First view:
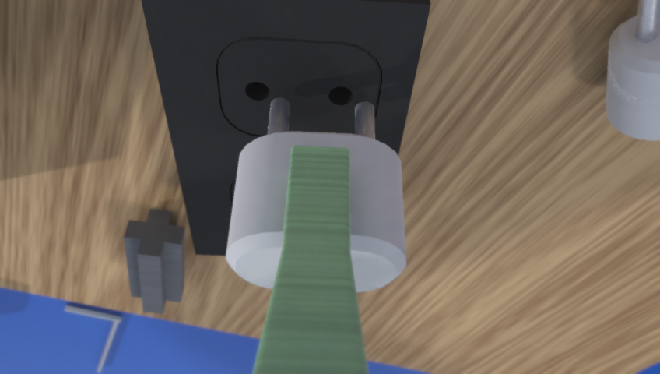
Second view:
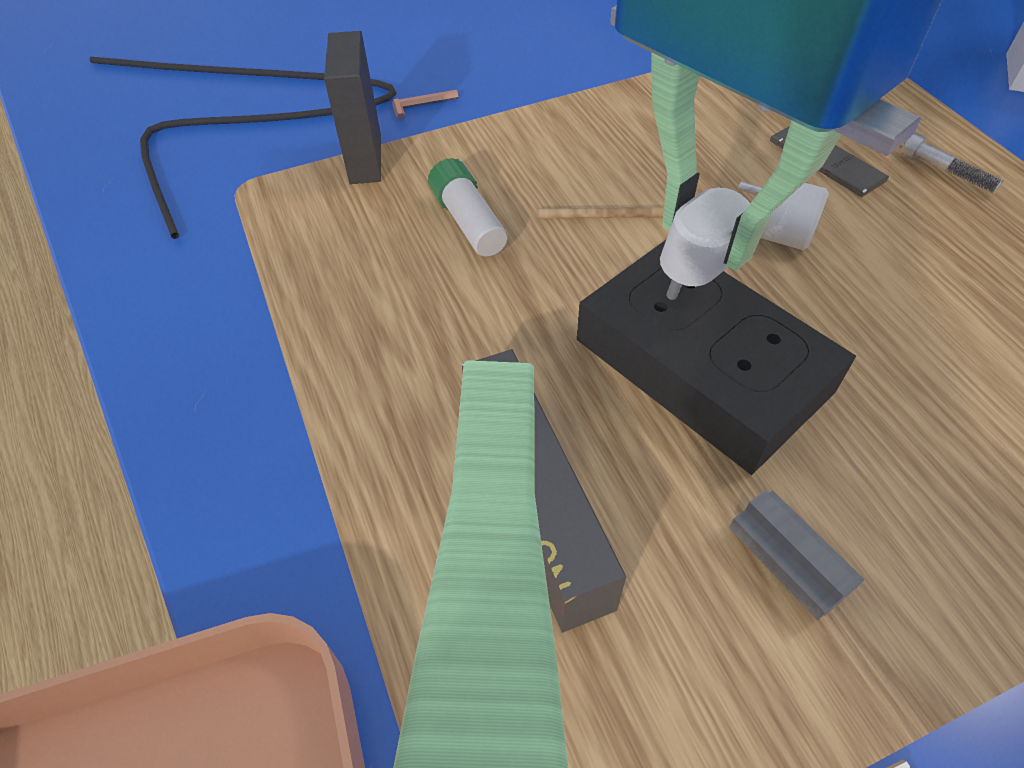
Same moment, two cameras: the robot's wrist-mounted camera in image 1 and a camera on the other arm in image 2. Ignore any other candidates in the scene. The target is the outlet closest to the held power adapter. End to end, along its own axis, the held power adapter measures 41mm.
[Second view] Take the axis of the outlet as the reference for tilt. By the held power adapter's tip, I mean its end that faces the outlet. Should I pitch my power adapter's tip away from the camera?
No.
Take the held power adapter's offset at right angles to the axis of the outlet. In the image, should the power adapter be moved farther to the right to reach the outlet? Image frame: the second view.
No
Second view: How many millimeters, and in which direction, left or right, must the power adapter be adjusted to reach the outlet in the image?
3 mm, left
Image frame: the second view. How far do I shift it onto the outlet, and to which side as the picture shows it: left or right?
3 mm to the left
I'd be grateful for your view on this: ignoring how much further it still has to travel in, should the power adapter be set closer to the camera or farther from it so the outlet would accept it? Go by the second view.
closer
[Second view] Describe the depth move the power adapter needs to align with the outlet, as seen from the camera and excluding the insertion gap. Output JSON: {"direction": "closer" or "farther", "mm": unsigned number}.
{"direction": "closer", "mm": 5}
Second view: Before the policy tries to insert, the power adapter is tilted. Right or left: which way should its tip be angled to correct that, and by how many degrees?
Right, 6 degrees
